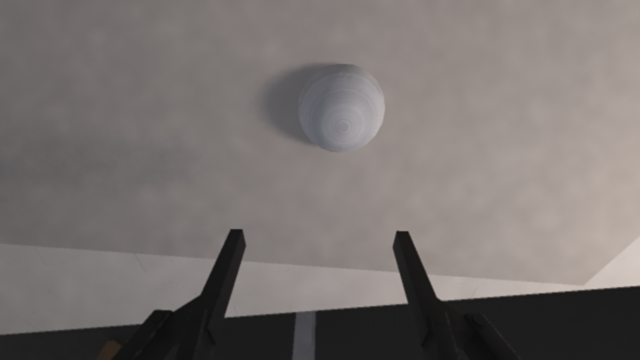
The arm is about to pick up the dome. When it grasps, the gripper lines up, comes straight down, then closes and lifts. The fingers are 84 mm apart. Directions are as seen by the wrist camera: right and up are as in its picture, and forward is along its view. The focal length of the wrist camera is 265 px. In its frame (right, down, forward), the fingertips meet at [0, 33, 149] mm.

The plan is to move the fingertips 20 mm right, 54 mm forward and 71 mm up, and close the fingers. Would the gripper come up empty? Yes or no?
No

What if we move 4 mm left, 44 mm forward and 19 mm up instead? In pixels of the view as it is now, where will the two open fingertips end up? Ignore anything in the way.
[255, 198] and [371, 200]

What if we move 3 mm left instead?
[238, 237] and [388, 239]
